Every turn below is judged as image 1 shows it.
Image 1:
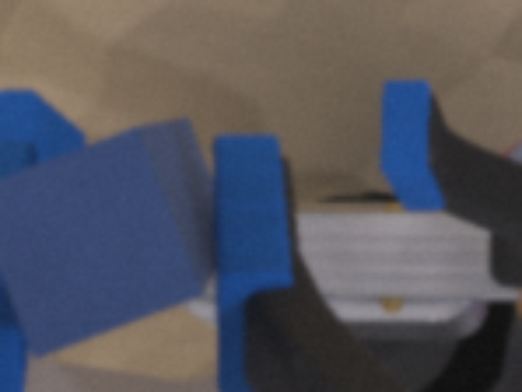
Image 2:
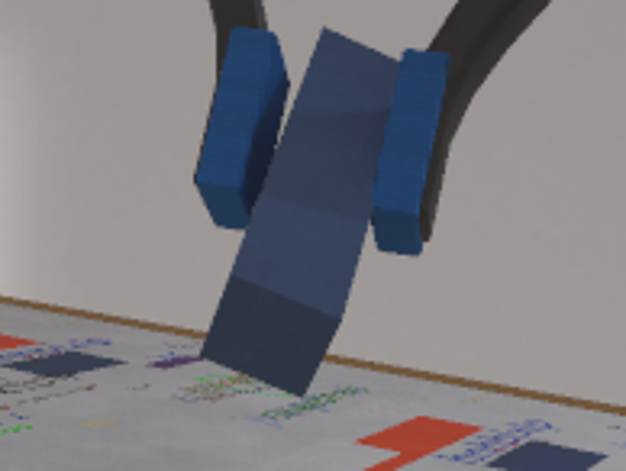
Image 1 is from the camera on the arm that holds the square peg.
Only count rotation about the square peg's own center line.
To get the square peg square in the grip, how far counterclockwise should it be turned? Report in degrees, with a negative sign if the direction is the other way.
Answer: -20
